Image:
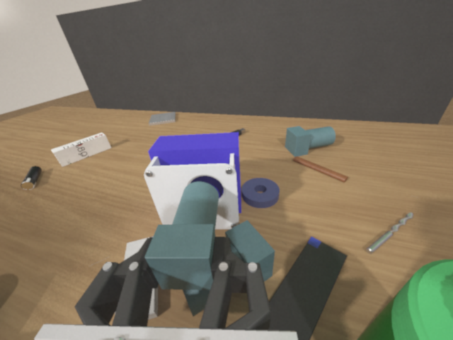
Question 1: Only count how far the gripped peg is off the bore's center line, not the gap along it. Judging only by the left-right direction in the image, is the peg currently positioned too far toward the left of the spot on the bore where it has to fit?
Yes
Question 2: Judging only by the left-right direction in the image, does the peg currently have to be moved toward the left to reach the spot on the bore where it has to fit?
No
